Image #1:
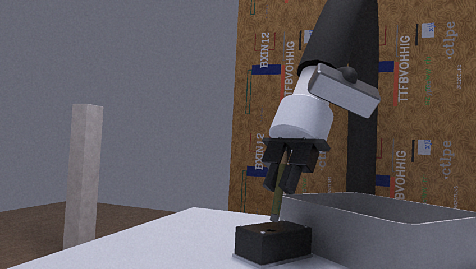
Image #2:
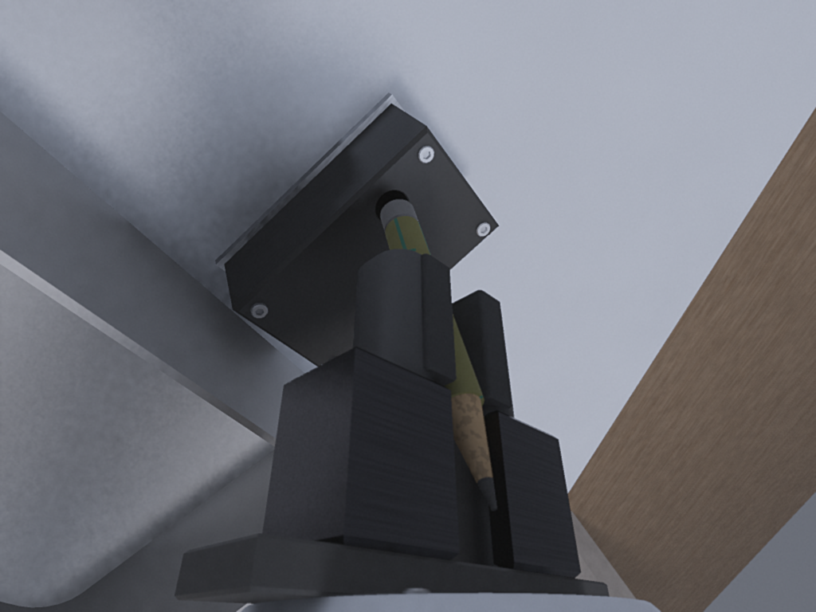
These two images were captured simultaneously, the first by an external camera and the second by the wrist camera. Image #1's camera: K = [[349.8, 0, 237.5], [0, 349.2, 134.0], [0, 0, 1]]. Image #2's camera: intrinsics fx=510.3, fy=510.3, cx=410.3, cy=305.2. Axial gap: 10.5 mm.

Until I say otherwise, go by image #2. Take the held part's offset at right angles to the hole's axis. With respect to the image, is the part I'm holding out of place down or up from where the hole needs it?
up
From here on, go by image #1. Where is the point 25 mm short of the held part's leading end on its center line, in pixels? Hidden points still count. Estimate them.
(277, 199)
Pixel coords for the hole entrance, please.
(270, 230)
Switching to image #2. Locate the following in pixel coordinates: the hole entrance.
(392, 207)
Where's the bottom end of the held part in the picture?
(396, 211)
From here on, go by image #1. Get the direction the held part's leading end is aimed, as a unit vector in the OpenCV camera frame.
[-0.20, 0.95, -0.25]
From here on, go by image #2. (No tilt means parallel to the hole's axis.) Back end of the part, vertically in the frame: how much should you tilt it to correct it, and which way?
12°, up
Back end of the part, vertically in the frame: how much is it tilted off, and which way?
12°, down
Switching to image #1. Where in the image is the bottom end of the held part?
(273, 221)
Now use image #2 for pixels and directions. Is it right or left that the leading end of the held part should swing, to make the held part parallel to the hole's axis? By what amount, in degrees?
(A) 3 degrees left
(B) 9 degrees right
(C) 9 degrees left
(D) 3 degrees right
C
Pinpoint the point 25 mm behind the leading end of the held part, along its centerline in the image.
(415, 269)
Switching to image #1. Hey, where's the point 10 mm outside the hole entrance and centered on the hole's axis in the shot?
(271, 221)
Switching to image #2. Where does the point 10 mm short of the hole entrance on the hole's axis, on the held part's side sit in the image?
(404, 220)
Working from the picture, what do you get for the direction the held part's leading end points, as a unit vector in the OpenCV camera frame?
[-0.21, -0.71, 0.67]
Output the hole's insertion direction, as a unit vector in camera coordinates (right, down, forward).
[-0.37, -0.52, 0.77]
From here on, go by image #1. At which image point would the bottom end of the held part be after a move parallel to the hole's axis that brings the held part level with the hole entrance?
(273, 231)
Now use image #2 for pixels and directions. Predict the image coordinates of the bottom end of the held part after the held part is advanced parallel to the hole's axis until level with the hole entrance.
(384, 198)
